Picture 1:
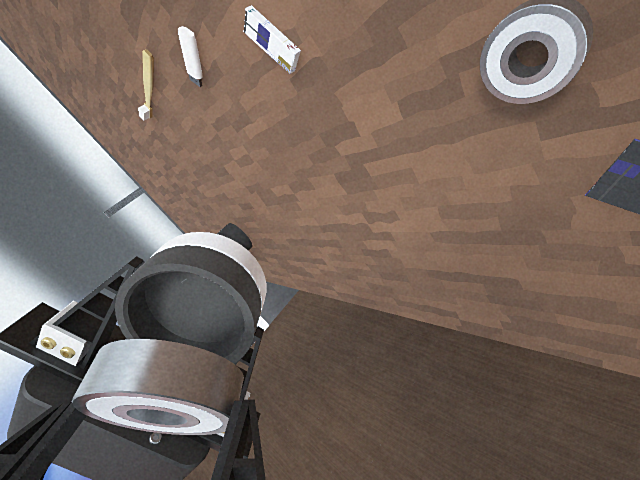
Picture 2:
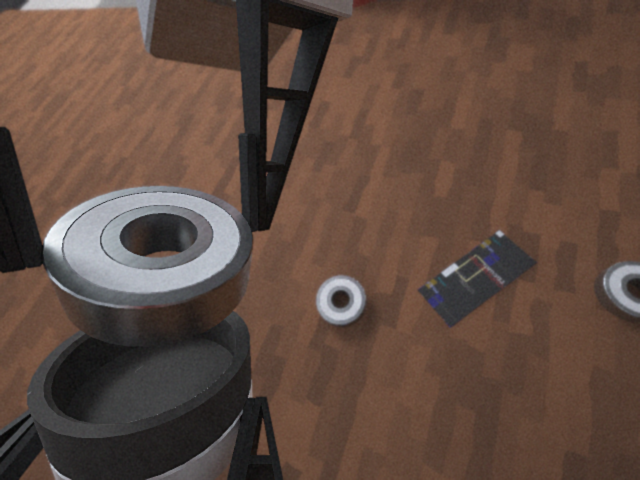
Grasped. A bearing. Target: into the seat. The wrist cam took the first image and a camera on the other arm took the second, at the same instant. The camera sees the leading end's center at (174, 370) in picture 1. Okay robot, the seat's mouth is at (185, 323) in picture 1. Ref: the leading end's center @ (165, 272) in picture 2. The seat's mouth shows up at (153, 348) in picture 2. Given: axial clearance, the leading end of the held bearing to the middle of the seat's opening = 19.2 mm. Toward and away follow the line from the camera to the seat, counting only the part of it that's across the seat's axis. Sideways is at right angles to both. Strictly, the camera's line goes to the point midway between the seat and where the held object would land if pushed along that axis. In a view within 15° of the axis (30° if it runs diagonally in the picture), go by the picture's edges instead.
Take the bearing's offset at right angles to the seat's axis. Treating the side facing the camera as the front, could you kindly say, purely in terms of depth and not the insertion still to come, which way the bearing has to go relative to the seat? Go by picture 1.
Toward the back

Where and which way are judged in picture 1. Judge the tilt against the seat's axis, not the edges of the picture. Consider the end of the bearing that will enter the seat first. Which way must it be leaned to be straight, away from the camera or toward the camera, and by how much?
Away from the camera, 19°

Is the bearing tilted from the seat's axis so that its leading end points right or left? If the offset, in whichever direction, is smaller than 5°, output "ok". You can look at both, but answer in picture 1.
left

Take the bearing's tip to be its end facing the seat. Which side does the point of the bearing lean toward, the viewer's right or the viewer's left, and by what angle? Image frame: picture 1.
The viewer's left, 10°
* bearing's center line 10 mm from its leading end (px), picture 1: (159, 410)
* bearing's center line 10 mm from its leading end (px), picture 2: (161, 239)
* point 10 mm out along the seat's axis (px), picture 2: (147, 313)
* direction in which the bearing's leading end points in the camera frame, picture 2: [-0.23, 0.76, 0.61]
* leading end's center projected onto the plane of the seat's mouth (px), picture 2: (175, 341)
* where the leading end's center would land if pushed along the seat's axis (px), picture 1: (200, 323)
